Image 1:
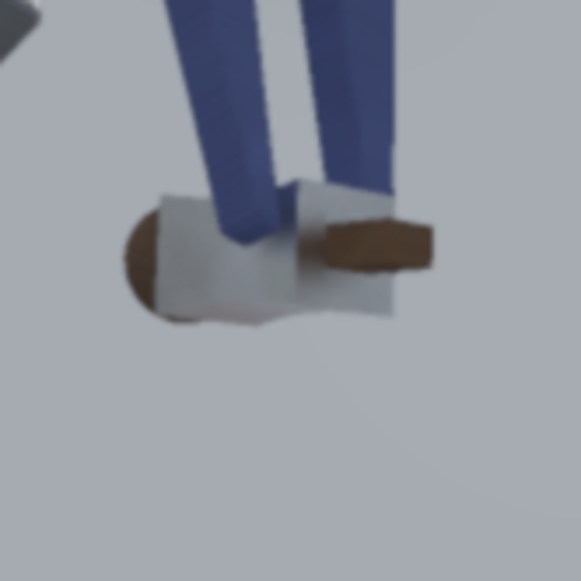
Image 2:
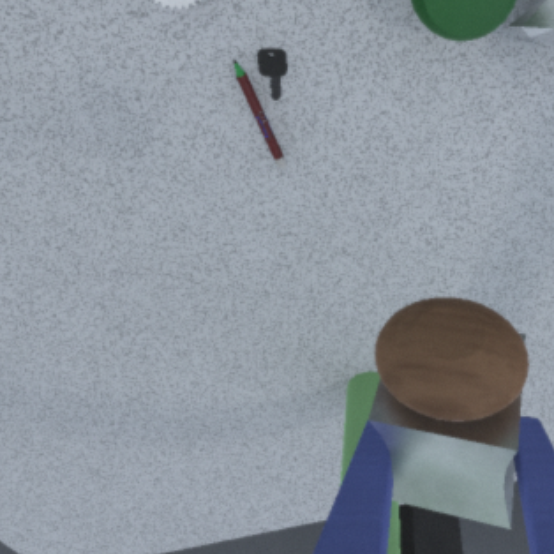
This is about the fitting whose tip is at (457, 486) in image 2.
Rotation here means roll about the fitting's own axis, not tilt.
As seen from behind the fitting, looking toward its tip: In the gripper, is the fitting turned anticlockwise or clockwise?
Clockwise

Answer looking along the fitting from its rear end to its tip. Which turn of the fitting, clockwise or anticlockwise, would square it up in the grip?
Anticlockwise
